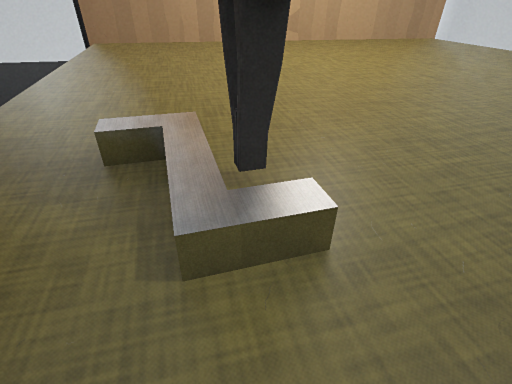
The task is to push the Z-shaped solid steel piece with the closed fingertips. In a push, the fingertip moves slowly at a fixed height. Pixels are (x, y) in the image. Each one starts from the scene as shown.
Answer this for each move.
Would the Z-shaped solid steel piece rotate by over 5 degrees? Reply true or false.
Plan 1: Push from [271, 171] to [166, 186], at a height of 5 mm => false
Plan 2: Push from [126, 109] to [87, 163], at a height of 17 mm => true
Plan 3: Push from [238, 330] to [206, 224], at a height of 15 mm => false
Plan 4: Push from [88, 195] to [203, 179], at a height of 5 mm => false
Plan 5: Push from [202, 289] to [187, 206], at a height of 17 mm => false
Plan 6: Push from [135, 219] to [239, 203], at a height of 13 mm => true
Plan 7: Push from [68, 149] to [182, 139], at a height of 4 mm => true
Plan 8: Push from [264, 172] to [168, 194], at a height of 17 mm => true
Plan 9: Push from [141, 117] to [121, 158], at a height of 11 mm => true
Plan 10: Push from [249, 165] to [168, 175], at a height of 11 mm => false
